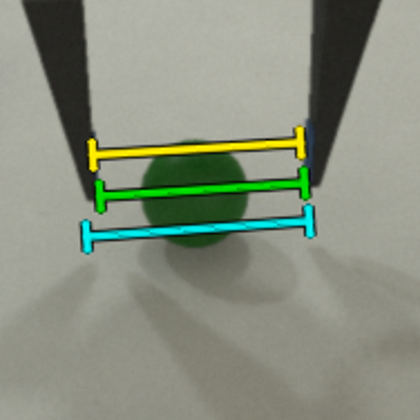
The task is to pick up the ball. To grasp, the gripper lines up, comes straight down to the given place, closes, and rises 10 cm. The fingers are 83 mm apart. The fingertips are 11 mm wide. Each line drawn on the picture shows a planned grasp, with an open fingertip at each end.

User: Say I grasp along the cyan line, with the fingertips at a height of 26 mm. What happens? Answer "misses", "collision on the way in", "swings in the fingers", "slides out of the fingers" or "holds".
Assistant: misses
